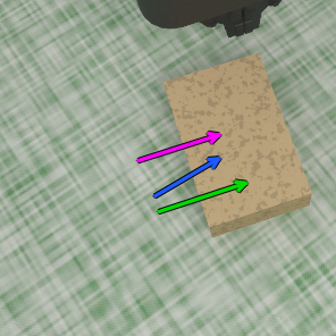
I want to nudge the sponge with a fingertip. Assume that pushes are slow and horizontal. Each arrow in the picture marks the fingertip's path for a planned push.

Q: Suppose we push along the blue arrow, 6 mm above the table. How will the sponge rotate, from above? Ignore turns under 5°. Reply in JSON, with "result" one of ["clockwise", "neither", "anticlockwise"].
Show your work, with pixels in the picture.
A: The push goes from [155, 195] to [218, 158].
In the picture, it goes mostly right.
The center of mass is at [236, 143].
The push's line passes through the center of mass.
Pushing right, through the center of mass, slides it with almost no turn.
Answer: {"result": "neither"}
